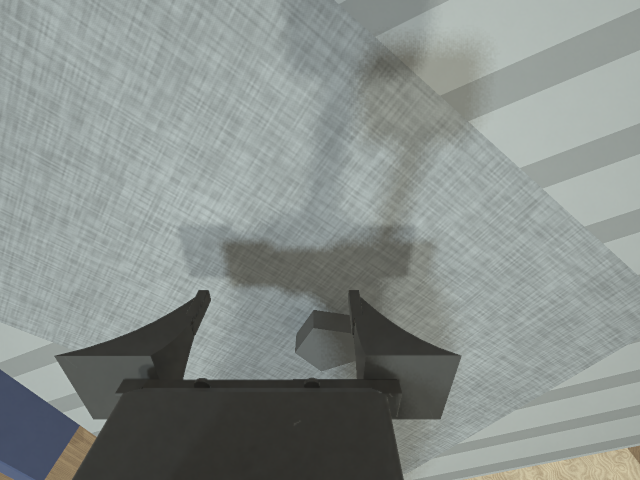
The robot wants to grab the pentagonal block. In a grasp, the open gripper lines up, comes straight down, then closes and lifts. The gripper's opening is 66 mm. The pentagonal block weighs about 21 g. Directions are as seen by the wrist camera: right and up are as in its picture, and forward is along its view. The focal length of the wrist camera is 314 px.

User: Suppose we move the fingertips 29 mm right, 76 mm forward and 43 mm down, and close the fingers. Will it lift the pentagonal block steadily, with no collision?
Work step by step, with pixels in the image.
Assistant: Open fingertips: (287, 335) and (378, 335)
Their height above the table: 10 mm
Way in: clear.
The fingers overlap it by 8 mm from their tips.
Width at the pads: 38 mm
Once gripped, the pads press on it about 20° from head-on.
Weight: about 21 g
Center of mass: (327, 340), 6 mm horizontally from the middle of where it's gripped
The pads can hold that.
Answer: Yes
